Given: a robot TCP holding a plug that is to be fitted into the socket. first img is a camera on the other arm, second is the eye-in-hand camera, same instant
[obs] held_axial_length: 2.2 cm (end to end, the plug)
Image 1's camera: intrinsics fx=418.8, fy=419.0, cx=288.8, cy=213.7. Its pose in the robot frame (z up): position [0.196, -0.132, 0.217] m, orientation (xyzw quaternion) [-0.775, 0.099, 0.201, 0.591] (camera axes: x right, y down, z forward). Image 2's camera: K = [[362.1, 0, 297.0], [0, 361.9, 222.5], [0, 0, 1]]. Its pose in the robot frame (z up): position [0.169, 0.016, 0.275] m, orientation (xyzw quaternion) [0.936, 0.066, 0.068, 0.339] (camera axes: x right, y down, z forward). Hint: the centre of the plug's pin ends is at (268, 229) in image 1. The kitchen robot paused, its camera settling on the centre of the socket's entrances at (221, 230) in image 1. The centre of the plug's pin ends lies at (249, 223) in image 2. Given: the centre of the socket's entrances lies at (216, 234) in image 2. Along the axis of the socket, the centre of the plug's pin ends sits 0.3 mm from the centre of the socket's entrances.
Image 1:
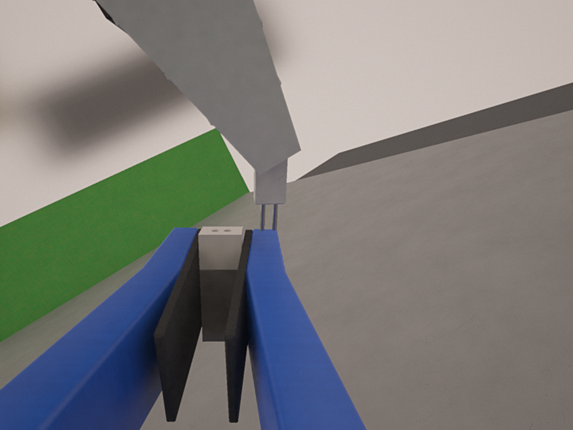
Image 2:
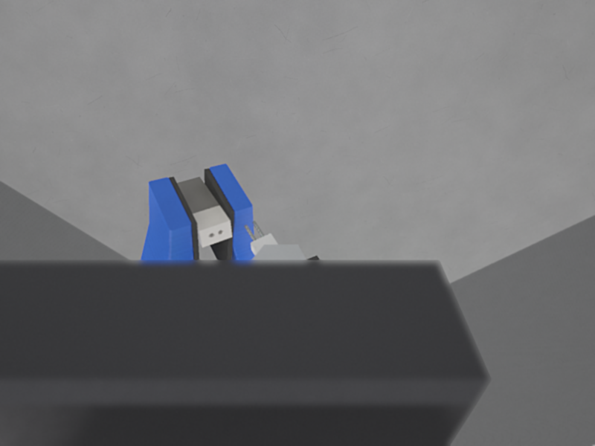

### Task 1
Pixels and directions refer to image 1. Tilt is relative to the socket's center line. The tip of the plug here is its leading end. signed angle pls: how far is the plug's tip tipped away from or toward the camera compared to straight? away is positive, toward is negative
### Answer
+11.8°

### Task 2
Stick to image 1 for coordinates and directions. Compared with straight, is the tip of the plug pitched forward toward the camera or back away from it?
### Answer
The tip is pitched back away from the camera.

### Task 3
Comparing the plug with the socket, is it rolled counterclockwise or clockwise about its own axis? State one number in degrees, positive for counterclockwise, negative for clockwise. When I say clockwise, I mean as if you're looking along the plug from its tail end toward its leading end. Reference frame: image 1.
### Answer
+7.0

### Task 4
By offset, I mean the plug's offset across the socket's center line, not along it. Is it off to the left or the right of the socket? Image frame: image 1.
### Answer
right
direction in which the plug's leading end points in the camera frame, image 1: [-0.05, 0.90, 0.43]
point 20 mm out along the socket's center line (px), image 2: (248, 285)
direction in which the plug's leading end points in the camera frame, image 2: [-0.52, -0.71, 0.48]
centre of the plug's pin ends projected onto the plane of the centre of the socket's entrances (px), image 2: (249, 223)
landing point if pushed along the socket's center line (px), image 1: (268, 230)
